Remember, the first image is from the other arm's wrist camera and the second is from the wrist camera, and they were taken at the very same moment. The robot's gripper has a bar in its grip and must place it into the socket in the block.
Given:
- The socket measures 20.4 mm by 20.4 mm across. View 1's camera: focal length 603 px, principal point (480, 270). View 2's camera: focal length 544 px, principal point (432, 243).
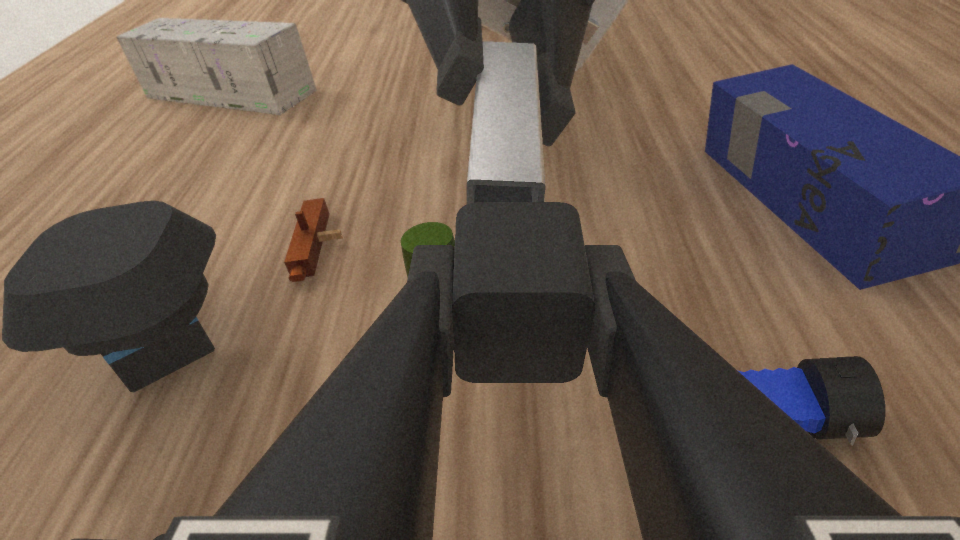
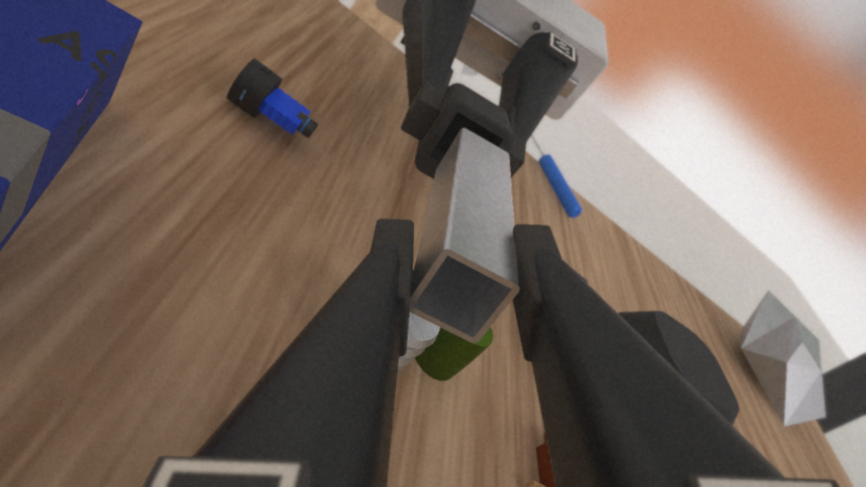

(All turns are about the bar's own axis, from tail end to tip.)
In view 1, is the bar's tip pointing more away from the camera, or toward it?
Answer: Toward
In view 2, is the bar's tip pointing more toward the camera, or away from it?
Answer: Away
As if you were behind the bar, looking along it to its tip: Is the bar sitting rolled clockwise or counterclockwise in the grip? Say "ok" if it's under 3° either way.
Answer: Clockwise
